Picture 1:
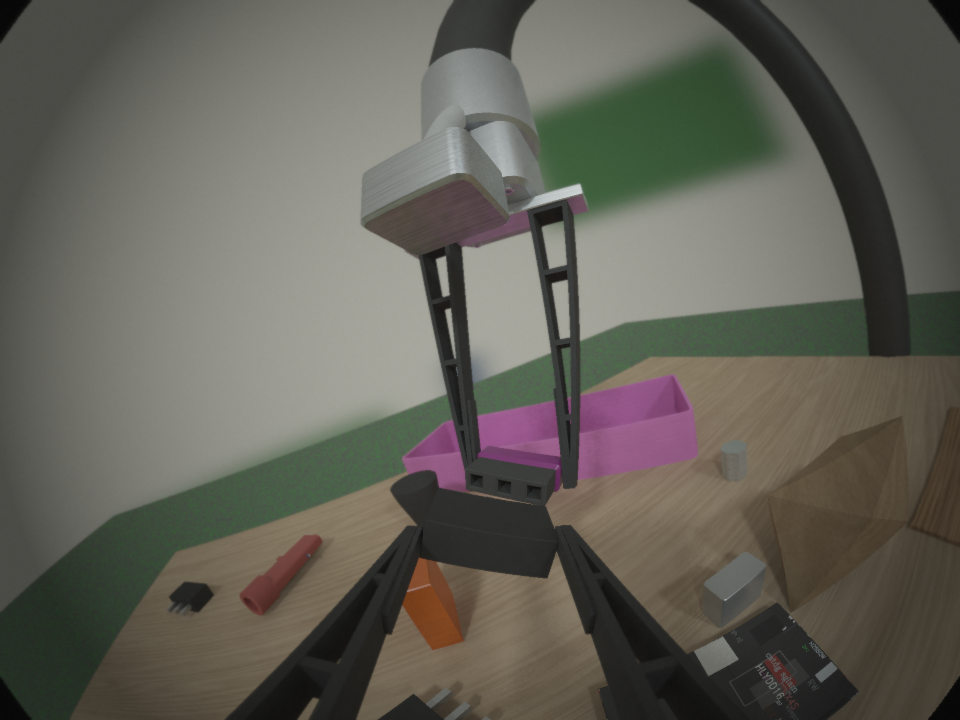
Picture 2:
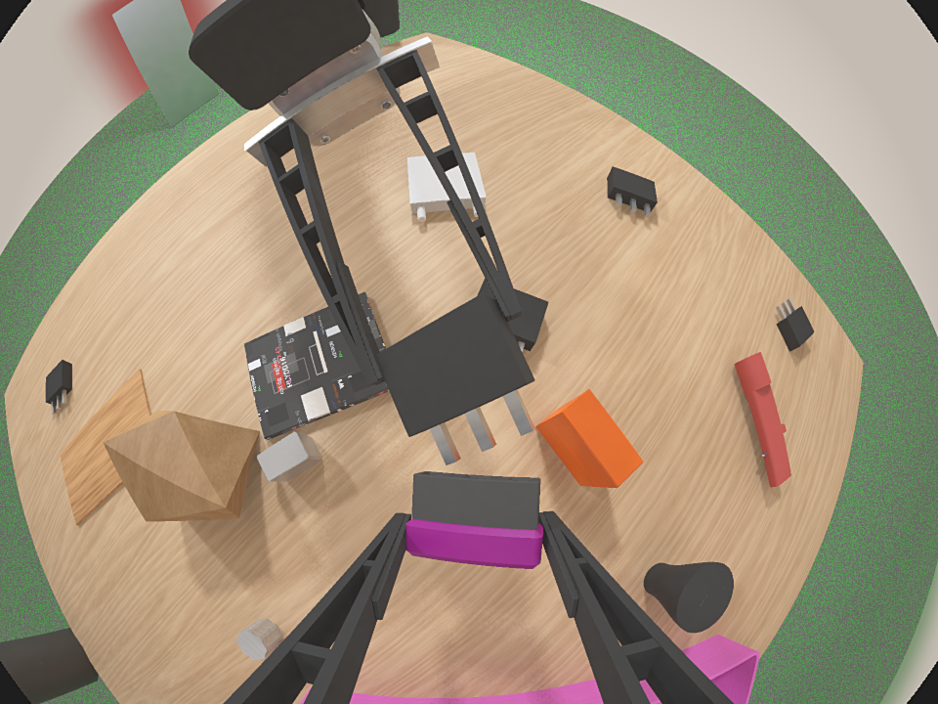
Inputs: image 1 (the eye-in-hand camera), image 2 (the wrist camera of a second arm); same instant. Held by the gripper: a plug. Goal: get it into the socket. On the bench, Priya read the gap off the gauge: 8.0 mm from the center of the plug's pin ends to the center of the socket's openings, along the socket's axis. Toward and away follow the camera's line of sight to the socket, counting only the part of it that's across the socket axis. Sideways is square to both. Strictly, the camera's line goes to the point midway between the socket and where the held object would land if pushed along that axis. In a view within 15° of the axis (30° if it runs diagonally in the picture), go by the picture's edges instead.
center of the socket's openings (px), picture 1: (503, 487)
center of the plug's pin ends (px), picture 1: (488, 501)
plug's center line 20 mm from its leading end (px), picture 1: (488, 525)
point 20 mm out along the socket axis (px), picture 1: (480, 513)
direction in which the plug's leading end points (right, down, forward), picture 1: [0.02, 0.00, 1.00]
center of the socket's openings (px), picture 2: (477, 476)
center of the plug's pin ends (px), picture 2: (489, 448)
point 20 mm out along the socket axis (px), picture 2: (480, 404)
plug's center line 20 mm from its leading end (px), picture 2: (460, 383)
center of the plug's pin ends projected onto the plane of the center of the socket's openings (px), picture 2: (488, 476)
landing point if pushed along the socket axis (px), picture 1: (497, 491)

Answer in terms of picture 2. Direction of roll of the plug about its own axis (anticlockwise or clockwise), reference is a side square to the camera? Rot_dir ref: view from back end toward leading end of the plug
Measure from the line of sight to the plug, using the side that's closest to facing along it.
clockwise

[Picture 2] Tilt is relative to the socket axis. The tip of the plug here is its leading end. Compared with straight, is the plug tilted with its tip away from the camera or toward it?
It's tilted with its tip away from the camera.

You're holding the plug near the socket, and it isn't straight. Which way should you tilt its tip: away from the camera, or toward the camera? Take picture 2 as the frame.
toward

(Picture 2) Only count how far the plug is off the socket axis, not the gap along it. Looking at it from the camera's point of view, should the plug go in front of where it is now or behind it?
front

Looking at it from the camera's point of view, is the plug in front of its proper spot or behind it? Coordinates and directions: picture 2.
behind

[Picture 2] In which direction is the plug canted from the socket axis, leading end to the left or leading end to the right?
right

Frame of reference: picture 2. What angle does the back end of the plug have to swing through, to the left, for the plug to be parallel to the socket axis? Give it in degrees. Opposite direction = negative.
-26.5

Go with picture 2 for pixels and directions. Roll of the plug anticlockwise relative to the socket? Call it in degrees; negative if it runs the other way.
-9.9

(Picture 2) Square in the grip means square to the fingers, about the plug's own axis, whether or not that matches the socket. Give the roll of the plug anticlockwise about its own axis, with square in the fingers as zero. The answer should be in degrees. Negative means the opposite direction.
-11.5

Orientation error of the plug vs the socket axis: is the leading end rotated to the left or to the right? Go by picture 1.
left
